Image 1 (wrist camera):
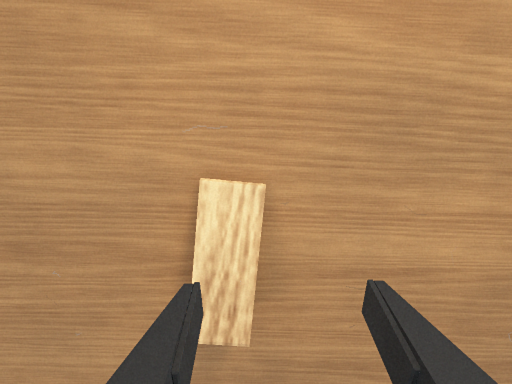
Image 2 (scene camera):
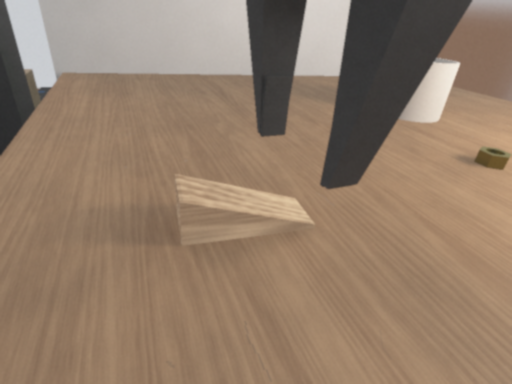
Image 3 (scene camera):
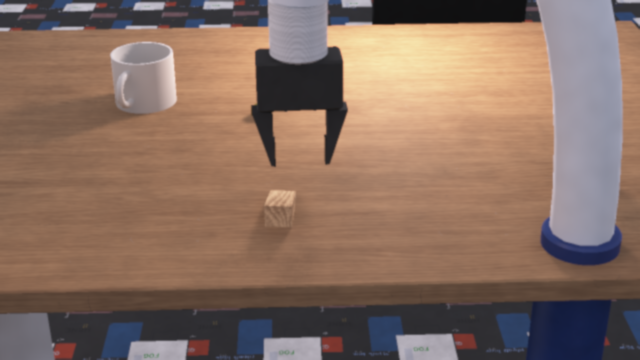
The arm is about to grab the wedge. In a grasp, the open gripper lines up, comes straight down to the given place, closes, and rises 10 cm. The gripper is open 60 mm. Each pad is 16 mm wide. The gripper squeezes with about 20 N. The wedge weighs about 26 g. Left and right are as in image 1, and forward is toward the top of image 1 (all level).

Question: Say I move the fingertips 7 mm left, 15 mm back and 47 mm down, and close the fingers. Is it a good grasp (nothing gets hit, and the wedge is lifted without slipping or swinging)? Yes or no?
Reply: No

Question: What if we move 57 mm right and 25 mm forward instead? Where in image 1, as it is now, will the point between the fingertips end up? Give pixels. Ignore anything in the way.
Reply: (455, 237)

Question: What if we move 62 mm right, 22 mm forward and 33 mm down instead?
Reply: (418, 203)

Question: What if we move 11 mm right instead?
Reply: (313, 296)
